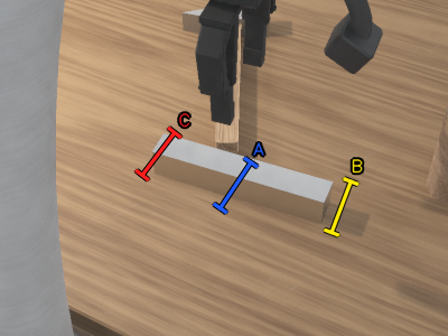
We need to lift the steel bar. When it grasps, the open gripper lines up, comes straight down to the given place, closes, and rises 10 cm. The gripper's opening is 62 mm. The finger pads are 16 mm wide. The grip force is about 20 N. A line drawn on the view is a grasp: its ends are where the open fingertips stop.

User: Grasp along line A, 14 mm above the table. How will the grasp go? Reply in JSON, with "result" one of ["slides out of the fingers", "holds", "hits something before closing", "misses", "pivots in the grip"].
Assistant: {"result": "holds"}
